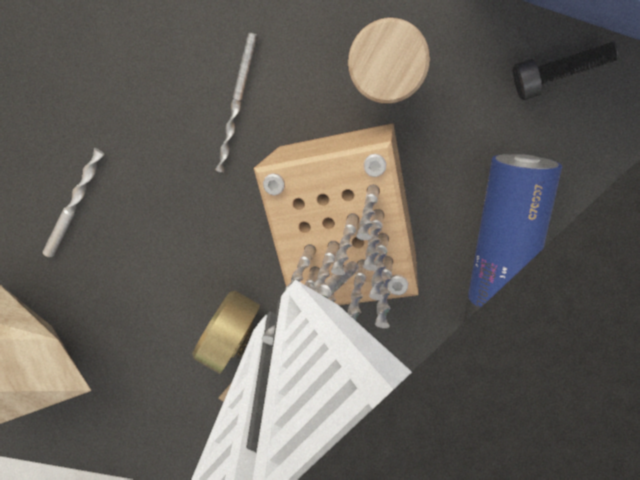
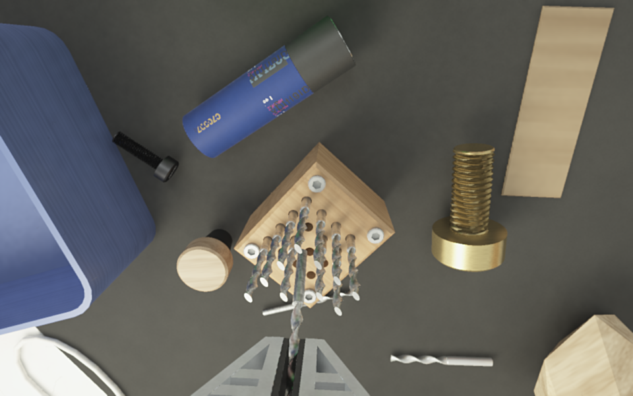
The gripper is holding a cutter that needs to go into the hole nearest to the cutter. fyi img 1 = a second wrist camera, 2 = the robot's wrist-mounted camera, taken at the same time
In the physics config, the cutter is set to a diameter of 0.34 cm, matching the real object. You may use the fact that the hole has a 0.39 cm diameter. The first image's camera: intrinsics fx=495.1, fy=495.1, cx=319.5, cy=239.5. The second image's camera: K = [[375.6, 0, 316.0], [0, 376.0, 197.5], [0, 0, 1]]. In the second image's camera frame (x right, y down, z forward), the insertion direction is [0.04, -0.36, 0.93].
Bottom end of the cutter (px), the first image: [353, 266]
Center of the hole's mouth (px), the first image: [357, 242]
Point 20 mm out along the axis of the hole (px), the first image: [351, 270]
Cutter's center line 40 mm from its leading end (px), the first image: [291, 320]
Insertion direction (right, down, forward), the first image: [0.15, -0.37, 0.92]
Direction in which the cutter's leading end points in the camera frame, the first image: [0.36, -0.22, 0.91]
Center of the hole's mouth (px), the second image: [308, 227]
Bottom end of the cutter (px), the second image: [302, 251]
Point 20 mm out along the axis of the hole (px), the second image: [304, 252]
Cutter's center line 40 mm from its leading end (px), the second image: [293, 362]
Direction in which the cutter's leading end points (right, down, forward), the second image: [0.03, -0.58, 0.81]
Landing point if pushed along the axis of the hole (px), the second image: [306, 227]
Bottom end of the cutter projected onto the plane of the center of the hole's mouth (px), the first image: [359, 240]

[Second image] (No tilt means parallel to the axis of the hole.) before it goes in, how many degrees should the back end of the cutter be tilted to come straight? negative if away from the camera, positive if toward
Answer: +15°

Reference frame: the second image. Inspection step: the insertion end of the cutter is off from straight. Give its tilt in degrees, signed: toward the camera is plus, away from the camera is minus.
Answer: 15°

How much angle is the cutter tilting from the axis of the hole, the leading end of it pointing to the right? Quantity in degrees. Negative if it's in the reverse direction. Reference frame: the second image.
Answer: -3

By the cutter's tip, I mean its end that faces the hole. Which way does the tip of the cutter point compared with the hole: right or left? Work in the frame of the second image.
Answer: Left
